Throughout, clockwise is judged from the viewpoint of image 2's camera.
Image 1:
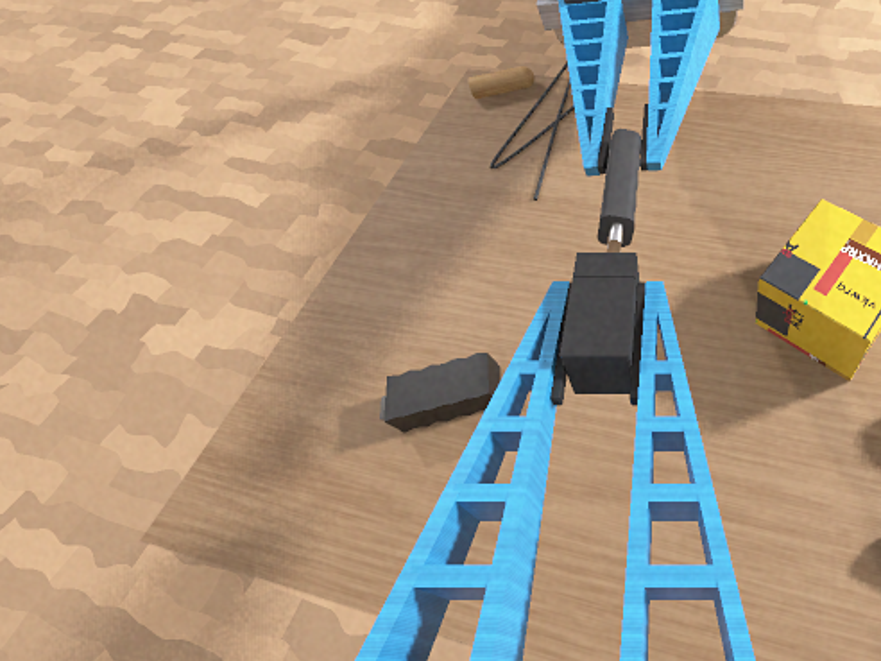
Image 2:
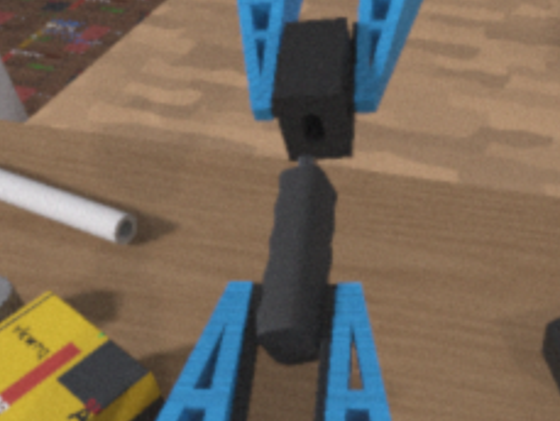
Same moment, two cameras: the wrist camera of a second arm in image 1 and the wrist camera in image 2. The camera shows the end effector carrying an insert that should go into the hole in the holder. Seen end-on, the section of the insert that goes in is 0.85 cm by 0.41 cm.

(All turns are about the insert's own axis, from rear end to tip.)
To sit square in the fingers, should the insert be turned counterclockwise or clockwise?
Clockwise
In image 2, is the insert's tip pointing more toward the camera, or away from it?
Away
